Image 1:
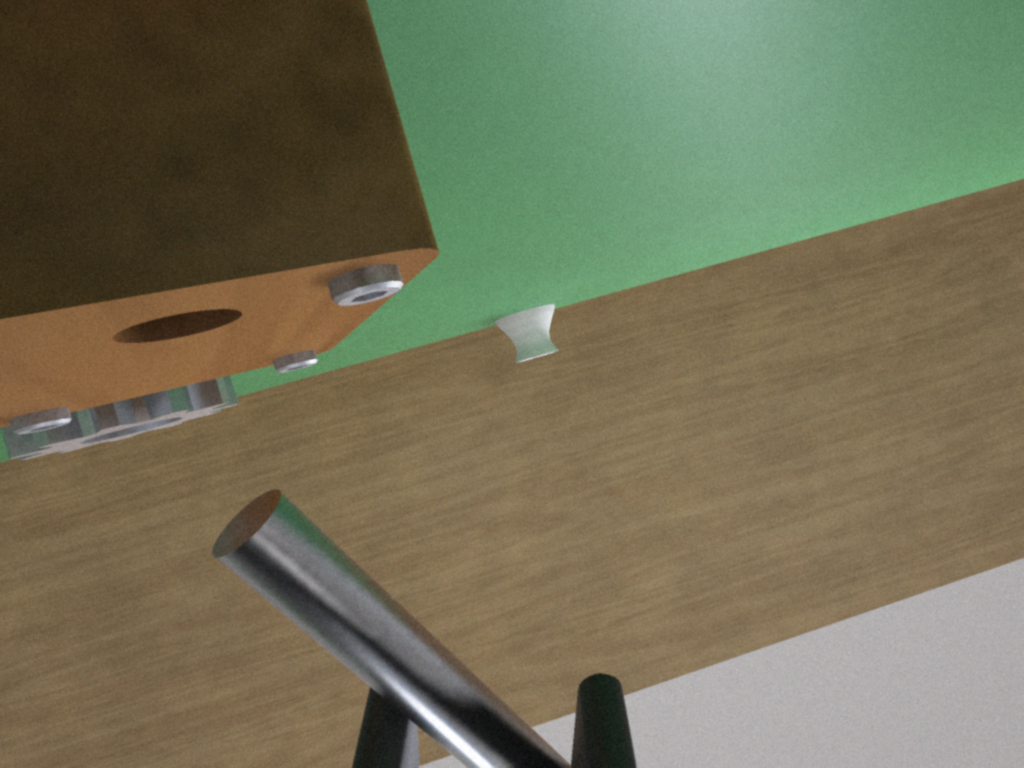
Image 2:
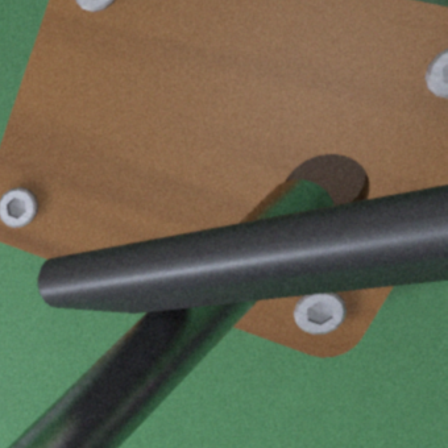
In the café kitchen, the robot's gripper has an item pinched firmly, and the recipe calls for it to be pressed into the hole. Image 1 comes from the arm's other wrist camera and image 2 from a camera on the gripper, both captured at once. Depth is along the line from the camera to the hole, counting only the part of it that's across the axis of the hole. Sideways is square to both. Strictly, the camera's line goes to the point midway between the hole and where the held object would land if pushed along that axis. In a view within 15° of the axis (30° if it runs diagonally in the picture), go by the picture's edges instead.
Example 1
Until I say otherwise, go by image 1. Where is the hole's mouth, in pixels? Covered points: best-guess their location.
x=180, y=326
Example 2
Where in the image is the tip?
x=246, y=522
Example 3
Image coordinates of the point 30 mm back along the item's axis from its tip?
x=469, y=719
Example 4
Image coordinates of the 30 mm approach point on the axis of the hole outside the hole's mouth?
x=293, y=709
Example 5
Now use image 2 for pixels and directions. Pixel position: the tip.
x=299, y=208
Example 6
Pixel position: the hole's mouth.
x=324, y=193
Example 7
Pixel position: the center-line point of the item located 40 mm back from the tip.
x=76, y=434
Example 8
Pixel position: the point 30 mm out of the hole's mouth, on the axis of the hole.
x=321, y=227
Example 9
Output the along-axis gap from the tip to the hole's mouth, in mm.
16 mm
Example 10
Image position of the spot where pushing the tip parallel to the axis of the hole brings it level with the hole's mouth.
x=304, y=193
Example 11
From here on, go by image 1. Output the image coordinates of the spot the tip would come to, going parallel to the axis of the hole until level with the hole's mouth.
x=190, y=329
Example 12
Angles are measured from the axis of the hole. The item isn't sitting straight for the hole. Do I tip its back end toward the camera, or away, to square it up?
Toward
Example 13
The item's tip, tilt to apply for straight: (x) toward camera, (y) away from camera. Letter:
y
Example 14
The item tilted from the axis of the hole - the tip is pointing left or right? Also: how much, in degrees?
Left, 28°
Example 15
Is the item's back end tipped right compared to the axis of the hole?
Yes
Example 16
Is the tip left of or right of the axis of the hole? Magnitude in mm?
Right, 1 mm
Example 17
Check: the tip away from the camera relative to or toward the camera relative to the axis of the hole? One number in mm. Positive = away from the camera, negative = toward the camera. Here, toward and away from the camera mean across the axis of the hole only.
+2
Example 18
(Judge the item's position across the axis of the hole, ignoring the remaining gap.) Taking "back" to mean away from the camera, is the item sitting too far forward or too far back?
too far back
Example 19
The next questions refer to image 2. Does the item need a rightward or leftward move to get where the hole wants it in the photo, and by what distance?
Rightward, 2 mm
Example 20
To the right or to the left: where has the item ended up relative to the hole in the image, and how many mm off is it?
To the left, 2 mm
